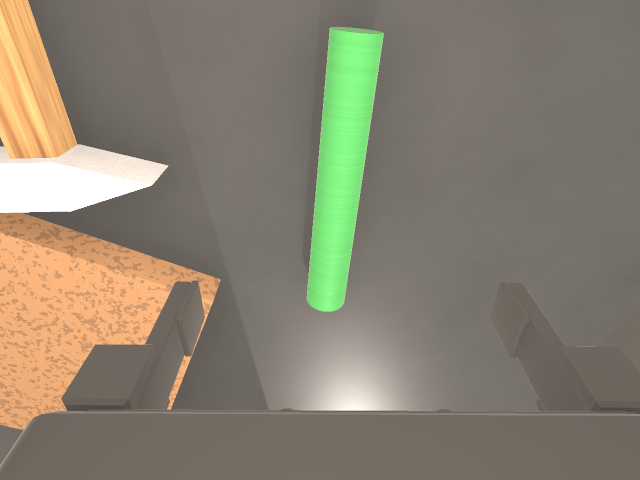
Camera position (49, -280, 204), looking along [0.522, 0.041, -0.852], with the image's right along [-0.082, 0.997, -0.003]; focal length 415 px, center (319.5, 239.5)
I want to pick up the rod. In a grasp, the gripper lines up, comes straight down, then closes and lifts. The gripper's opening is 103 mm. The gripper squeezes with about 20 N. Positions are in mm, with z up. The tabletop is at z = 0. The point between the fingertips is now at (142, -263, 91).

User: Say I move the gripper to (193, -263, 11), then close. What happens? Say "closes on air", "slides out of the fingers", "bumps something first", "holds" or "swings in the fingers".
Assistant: holds
